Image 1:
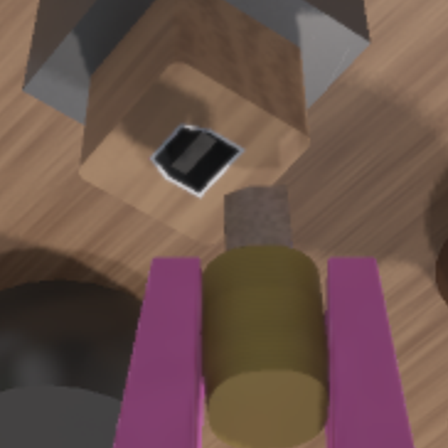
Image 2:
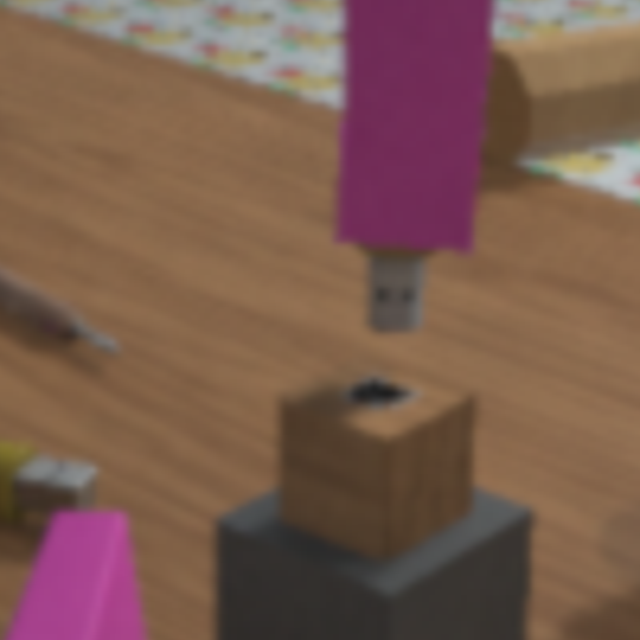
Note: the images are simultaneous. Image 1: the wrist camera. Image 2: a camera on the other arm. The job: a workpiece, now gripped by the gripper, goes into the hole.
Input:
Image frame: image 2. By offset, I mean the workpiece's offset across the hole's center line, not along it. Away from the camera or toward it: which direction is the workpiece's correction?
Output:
Toward the camera.
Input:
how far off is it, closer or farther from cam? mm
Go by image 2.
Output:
farther, 7 mm
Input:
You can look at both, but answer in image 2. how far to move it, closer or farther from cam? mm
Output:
closer, 7 mm
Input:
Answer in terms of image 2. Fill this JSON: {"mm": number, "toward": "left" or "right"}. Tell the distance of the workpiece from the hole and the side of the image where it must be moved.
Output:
{"mm": 2, "toward": "left"}
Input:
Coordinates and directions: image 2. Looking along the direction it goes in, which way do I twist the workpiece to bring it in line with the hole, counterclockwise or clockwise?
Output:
Twist it 37° clockwise.
